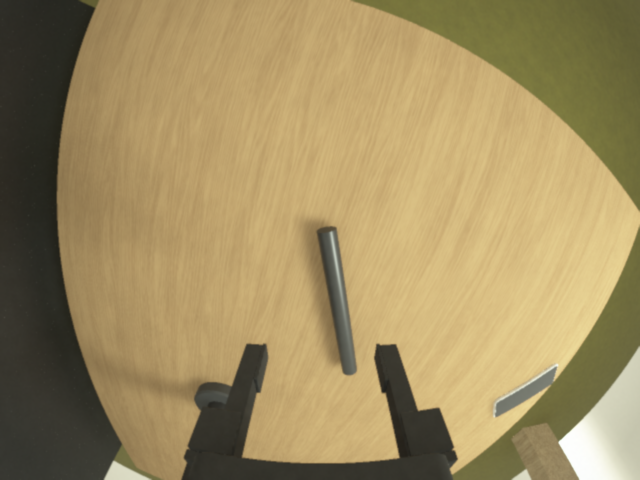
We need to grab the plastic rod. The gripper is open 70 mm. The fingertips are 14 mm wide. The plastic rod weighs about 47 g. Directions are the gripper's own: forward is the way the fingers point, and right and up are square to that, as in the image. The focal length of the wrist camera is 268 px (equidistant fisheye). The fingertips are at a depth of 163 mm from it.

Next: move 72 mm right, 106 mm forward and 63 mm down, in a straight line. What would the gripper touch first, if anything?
The plastic rod

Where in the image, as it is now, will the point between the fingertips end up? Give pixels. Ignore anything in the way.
(385, 326)

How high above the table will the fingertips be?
10 mm

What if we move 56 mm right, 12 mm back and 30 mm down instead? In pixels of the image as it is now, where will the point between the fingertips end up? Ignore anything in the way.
(401, 390)

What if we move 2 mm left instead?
(318, 352)
